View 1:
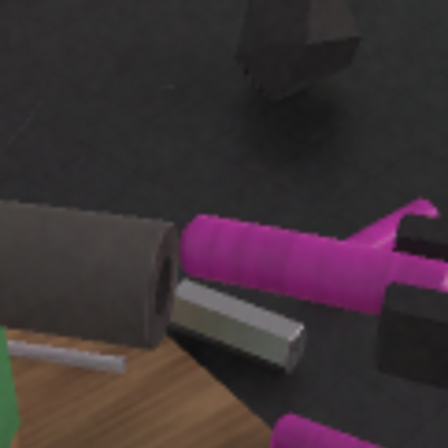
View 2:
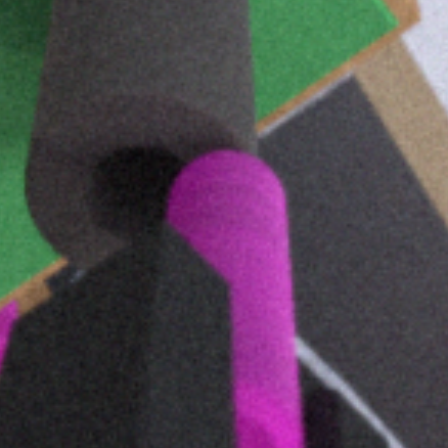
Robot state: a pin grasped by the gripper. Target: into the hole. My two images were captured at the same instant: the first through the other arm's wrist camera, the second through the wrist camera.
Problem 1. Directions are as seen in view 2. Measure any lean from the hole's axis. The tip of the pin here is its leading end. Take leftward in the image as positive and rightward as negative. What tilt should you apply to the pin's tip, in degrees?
2°

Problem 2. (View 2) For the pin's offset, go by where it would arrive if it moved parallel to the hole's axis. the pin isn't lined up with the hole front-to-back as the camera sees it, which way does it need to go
back, away from the camera

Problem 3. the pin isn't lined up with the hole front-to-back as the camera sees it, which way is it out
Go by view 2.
forward, toward the camera

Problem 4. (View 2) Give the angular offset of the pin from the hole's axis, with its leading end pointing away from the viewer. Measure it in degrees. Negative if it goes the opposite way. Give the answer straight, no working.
15

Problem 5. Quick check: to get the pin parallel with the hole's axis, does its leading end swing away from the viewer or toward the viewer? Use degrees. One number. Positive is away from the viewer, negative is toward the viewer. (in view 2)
-15

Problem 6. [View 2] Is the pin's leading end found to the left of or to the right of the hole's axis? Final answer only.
Right

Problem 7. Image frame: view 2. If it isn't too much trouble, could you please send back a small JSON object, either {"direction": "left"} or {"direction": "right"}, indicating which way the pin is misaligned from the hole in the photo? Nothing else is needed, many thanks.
{"direction": "right"}

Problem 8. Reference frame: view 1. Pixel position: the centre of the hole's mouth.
x=163, y=287

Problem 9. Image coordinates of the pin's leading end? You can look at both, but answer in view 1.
x=190, y=244

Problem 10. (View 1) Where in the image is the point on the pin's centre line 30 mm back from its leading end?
x=358, y=277

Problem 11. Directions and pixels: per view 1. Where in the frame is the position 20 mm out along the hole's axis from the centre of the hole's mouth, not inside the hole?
x=278, y=305

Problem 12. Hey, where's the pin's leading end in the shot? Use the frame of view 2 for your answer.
x=227, y=201

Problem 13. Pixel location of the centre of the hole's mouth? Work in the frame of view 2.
x=142, y=195

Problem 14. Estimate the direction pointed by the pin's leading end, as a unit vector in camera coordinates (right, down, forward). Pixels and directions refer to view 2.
[0.03, -0.49, 0.87]

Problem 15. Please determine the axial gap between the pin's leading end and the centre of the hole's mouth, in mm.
3.8 mm

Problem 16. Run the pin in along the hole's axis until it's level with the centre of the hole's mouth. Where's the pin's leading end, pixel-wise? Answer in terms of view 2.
x=226, y=177

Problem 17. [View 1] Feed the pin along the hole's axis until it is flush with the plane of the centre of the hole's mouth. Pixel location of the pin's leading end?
x=168, y=240

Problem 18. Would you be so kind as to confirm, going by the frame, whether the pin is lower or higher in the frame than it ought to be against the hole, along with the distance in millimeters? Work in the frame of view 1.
Higher, 7.9 mm
